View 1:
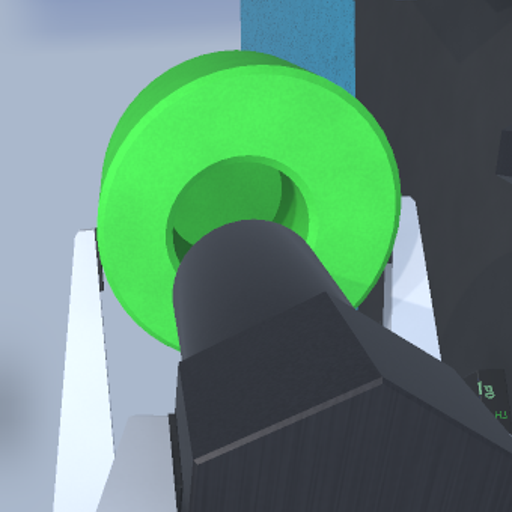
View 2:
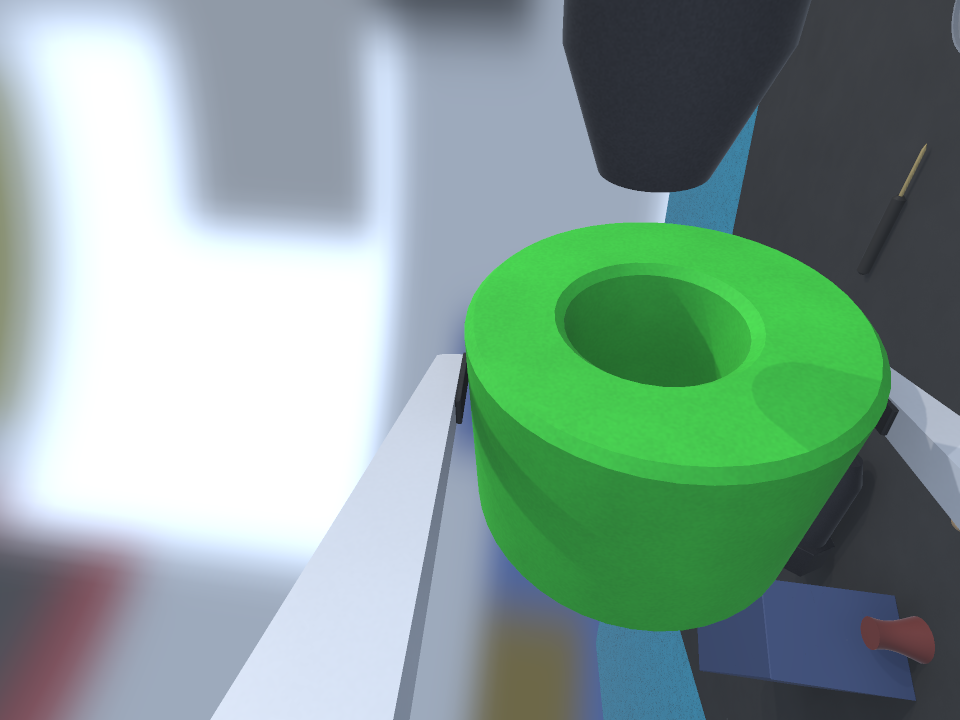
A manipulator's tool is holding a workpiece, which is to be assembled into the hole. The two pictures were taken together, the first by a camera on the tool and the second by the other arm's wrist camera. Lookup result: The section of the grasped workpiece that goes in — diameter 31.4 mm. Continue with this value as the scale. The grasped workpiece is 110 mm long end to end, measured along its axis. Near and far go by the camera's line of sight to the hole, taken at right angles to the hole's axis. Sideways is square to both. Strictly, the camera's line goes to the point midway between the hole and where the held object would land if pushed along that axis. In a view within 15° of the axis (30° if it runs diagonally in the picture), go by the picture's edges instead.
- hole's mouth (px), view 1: (241, 232)
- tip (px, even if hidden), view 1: (235, 265)
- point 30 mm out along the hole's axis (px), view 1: (257, 266)
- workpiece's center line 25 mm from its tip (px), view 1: (250, 301)
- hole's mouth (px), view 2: (656, 316)
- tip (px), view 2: (653, 168)
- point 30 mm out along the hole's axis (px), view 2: (686, 168)
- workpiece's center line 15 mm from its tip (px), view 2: (670, 67)
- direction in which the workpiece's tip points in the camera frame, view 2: [0.05, 0.74, 0.67]
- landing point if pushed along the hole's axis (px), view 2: (629, 314)
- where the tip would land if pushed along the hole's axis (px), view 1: (221, 232)
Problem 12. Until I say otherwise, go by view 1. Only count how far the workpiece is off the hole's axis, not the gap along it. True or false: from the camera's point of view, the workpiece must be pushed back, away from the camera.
True
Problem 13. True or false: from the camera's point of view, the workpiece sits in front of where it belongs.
True
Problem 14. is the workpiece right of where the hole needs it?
no
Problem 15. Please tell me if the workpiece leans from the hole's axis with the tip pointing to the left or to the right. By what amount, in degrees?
0°
